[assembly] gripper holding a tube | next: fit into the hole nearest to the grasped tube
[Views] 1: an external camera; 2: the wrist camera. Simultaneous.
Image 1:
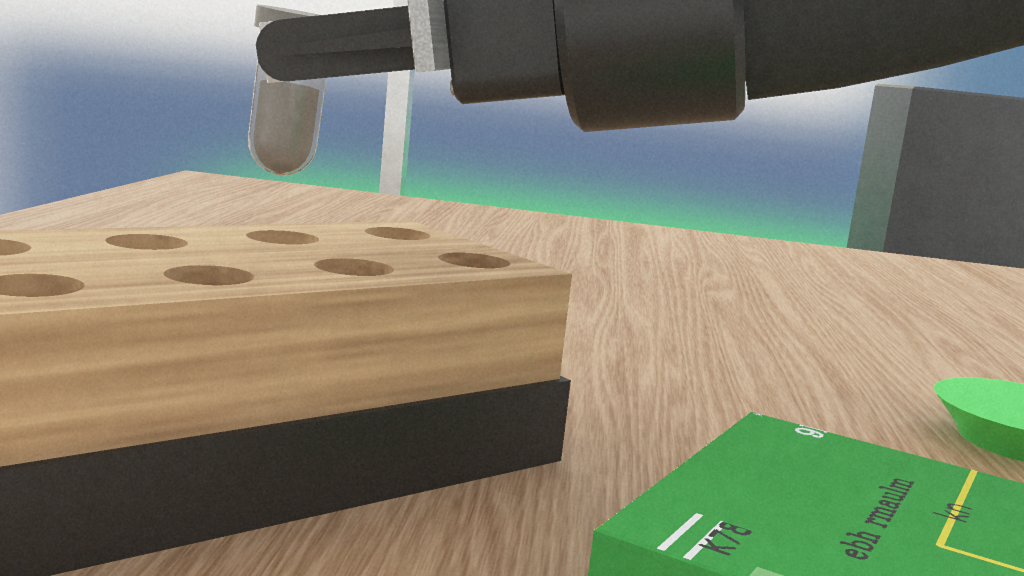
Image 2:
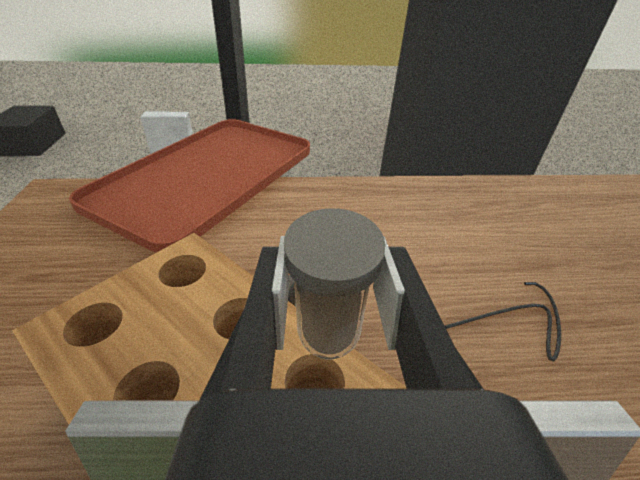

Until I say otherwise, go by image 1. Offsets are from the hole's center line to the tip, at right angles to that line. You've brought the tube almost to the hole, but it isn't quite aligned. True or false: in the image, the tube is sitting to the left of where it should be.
True
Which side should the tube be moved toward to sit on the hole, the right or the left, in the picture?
right
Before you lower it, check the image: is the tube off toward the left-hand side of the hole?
Yes
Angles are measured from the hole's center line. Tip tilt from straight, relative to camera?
3° away from the camera.
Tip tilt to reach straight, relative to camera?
3° toward the camera.
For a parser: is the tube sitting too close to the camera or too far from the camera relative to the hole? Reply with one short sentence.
It is too far from the camera.
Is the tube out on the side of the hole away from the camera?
Yes
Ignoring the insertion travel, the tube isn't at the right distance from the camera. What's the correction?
Bring it closer to the camera.
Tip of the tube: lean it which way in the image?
Right
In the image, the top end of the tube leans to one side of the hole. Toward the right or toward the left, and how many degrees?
Toward the right, 4°
